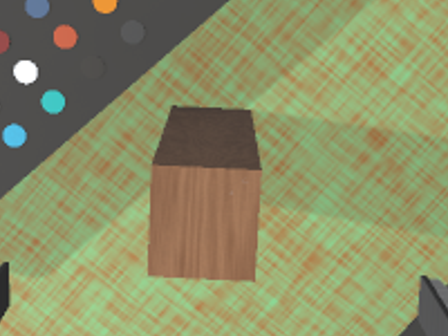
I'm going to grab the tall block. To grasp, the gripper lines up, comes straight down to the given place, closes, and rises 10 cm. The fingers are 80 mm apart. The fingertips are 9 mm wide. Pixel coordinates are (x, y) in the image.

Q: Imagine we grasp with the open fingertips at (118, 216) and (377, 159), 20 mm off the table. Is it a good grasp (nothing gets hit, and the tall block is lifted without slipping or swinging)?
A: Yes.
